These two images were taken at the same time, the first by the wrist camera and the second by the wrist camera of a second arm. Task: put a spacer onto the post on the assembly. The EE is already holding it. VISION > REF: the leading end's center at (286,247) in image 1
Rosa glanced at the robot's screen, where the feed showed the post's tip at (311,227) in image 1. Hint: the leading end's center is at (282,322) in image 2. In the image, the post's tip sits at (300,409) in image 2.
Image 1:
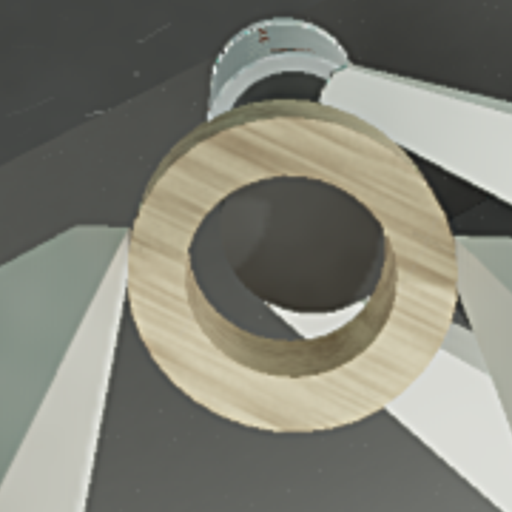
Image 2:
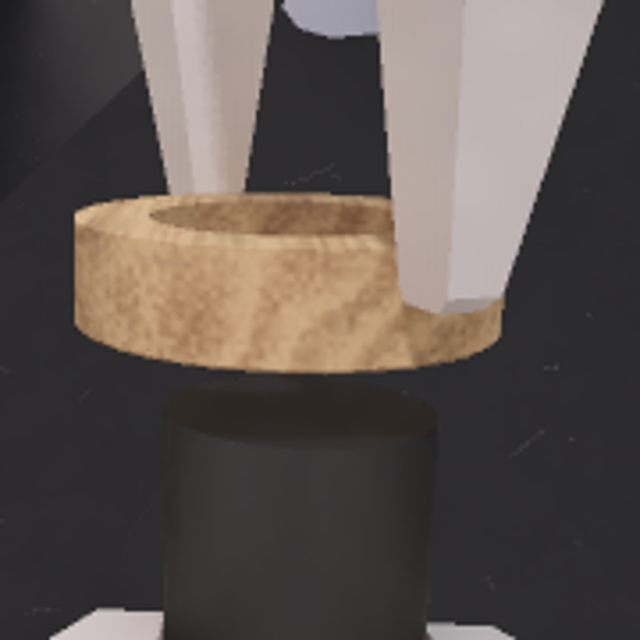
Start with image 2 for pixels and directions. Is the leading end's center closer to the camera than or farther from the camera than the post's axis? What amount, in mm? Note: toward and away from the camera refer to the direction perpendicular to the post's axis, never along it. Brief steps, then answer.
Image 2: leading end at (282,322), post at (300,409)
Image 1: leading end at (286,247), post at (311,227)
Let g be the gap along the axis, d the offset away from image 2's camera, and s the offset to the right in image 2
s ≈ -1.9 mm
In image 2 it looks 8.2 mm out along the axis: 0.96 g + 0.27 d = 8.2
In image 1 it looks -3.8 mm across the axis (right is positive): -0.76 d + 0.65 s = -3.8
Solving: g = 7.6 mm, d = 3.4 mm
Answer: farther, 3.4 mm

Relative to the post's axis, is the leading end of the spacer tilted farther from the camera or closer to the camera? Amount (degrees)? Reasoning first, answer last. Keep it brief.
If it were straight, the spacer would be seen about 78° from end-on
It's seen about 78° from end-on
Its tail end leans 78 - 78 = 0°
Answer: 0°

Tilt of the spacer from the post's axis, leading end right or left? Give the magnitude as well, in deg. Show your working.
Leading end at (282,322)
10 mm back along its center line: (286,217)
If it were straight, that would be at (286,217)
The difference has a component of 0.0 px left
At about 10.81 px/mm, that's 0.0 / 10.81 = 0.0 mm
Its tail end leans asin(0.0 / 10) = 0° that way
Answer: 0°

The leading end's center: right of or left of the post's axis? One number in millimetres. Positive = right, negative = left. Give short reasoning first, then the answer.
Leading end at (282,322), post at (300,409)
Gap along the axis ≈ 7.5 mm
Pushed straight on, it lands at (280,398)
Its miss has a component of 20.7 px left
Scale that way ≈ 10.64 px/mm
Offset = 20.7 / 10.64 = 1.9 mm
Answer: -1.9
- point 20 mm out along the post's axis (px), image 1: (324,285)
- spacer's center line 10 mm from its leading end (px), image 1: (290,277)
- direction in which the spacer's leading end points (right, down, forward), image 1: [0.09, -0.14, 0.99]
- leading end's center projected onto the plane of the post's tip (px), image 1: (283,227)
